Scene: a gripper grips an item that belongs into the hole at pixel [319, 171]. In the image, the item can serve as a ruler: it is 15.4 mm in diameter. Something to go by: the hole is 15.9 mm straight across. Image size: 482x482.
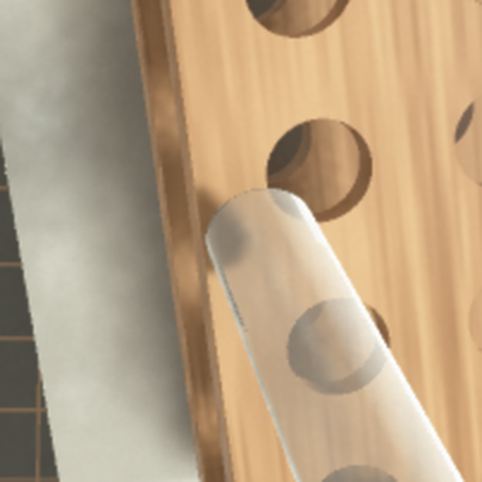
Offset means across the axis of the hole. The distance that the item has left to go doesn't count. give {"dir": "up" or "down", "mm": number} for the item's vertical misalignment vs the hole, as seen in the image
{"dir": "down", "mm": 8}

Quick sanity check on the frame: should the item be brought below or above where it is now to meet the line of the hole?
Above

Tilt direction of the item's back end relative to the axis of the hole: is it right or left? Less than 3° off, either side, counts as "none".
none

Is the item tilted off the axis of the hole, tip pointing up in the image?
yes

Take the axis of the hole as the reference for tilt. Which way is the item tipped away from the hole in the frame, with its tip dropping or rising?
rising

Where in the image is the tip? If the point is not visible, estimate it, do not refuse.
(257, 230)

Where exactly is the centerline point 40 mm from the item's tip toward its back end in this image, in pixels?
(344, 414)

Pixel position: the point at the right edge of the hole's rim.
(372, 171)

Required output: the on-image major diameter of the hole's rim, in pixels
110 px

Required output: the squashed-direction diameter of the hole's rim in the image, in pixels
101 px

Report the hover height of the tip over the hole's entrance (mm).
4 mm

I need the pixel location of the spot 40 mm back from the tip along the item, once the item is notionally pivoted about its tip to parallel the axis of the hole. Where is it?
(362, 325)

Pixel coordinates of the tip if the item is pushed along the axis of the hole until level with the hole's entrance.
(250, 223)
